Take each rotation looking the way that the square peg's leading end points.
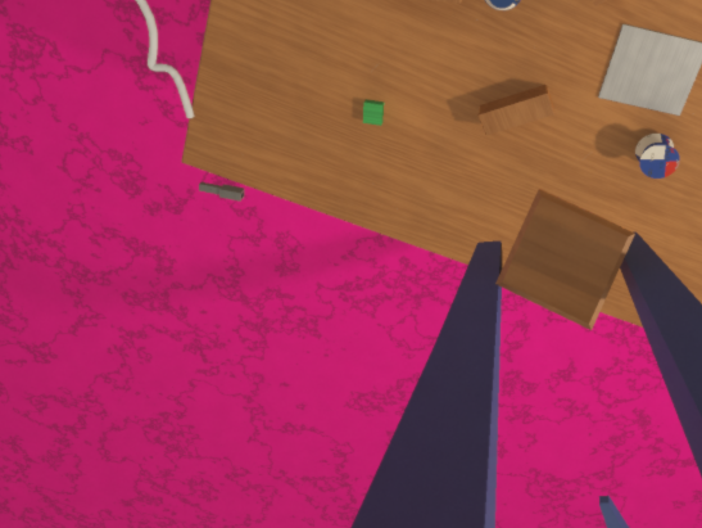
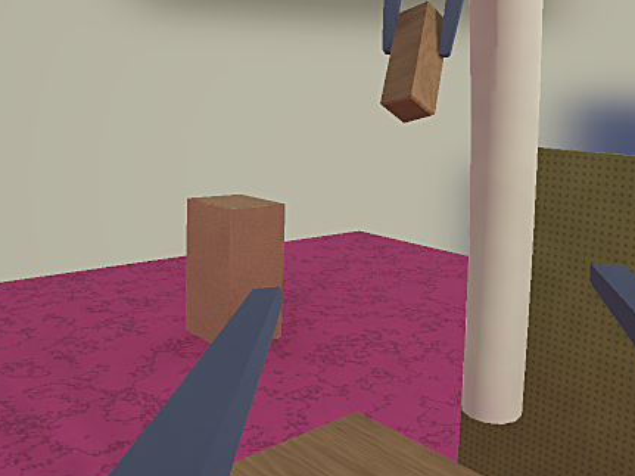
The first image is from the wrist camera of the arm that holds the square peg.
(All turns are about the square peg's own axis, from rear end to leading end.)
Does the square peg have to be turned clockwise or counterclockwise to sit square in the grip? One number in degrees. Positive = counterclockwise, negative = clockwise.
+29
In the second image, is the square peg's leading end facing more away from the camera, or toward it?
toward
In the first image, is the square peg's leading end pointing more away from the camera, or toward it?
away
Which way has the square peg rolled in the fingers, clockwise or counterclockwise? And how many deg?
clockwise, 29 degrees
